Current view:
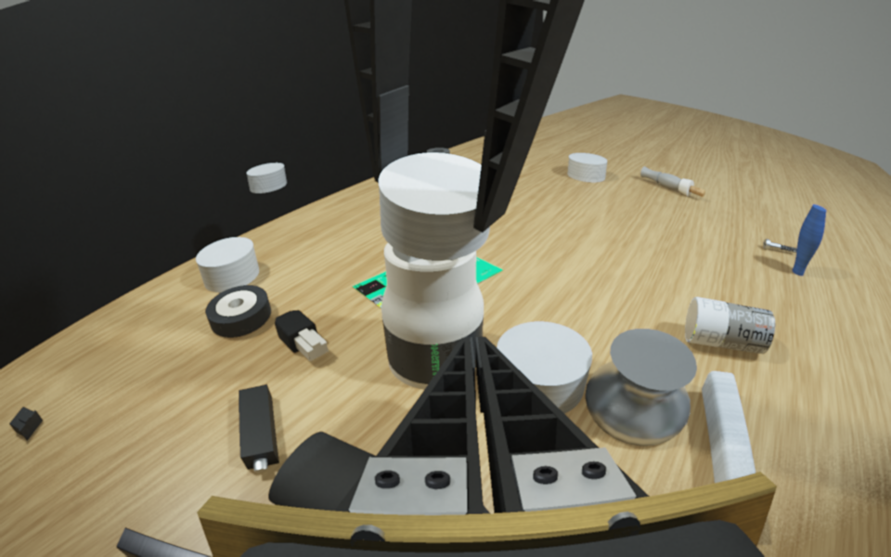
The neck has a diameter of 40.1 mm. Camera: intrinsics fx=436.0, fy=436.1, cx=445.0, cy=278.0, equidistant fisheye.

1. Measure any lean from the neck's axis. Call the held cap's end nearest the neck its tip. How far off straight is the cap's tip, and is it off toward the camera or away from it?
12°, away from the camera
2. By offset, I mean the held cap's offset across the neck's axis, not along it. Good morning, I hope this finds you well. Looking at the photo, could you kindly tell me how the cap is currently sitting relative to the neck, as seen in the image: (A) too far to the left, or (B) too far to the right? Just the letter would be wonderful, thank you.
B
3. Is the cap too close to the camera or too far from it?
Too close
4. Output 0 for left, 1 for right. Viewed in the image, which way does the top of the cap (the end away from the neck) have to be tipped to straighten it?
0
